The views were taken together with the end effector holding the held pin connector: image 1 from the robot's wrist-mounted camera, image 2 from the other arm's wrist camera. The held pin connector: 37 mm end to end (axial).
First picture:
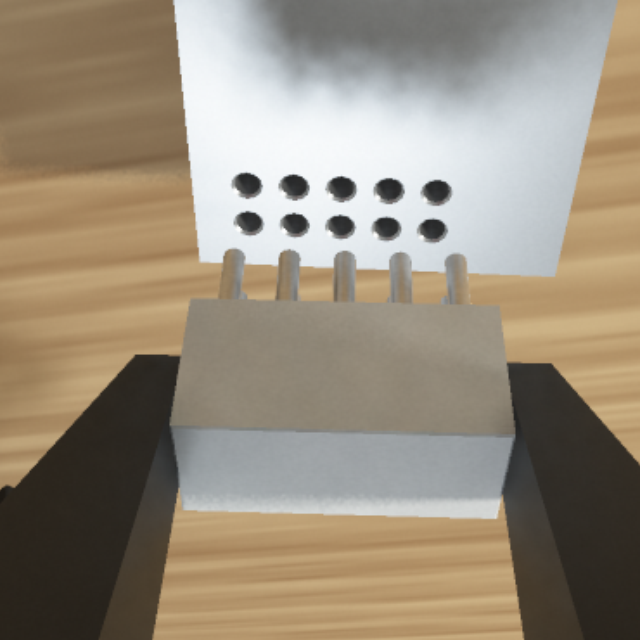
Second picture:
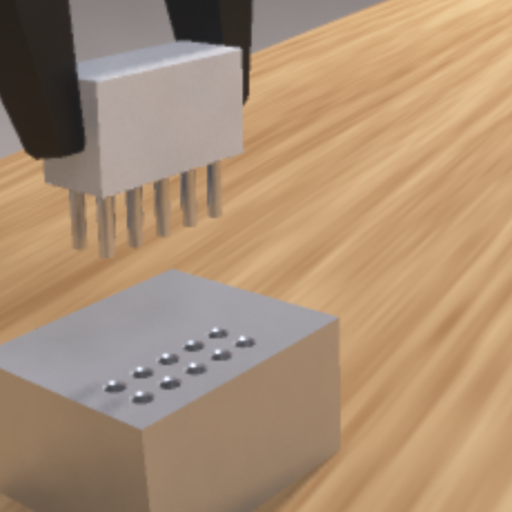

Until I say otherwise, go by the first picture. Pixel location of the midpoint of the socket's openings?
(340,208)

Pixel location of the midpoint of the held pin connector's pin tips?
(344,280)

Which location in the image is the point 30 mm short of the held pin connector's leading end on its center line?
(341,435)

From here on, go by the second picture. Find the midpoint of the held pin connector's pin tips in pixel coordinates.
(149,231)

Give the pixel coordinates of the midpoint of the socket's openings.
(181,364)

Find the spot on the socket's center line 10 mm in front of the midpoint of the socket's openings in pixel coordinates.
(178,321)

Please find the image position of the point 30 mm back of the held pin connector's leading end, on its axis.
(144,90)

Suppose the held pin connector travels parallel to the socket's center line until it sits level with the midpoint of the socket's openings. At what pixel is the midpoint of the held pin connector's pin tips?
(159,351)

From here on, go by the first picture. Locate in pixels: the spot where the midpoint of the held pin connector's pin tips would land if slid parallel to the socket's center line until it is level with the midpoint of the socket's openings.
(351,168)

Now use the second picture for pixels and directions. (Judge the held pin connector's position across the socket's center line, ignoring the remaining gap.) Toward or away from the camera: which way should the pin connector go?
Toward the camera

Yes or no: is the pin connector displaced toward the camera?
No

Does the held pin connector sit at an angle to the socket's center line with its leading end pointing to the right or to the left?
Left

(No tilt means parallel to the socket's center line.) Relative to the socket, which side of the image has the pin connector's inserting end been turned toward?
Left

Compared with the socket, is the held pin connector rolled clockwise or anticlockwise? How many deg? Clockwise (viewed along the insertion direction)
0 degrees

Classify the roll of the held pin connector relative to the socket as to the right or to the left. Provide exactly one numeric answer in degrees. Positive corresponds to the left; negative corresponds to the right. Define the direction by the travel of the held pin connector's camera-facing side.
0

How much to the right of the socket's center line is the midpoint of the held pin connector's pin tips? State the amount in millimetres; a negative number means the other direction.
-4.6

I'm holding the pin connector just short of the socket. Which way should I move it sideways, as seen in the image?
Right.

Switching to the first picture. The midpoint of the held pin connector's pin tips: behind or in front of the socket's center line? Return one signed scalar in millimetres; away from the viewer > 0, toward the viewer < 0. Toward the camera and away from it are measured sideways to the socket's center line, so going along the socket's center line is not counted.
-8.2
